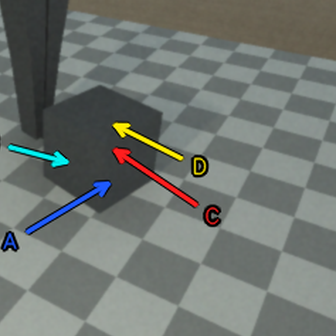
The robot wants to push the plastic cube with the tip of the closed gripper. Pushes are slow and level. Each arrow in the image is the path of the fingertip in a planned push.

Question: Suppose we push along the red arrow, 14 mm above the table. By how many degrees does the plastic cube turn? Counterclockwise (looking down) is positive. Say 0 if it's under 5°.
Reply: 25
